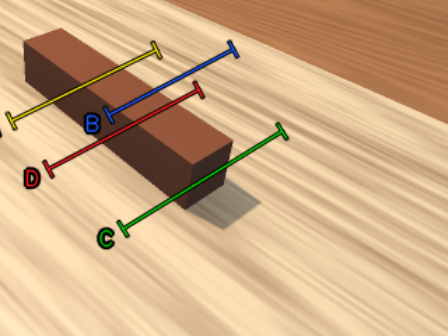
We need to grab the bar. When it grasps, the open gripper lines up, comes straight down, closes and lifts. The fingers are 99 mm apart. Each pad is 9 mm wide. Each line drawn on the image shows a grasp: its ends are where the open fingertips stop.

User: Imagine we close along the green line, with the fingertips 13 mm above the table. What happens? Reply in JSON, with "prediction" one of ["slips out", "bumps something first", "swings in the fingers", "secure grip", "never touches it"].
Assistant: {"prediction": "secure grip"}
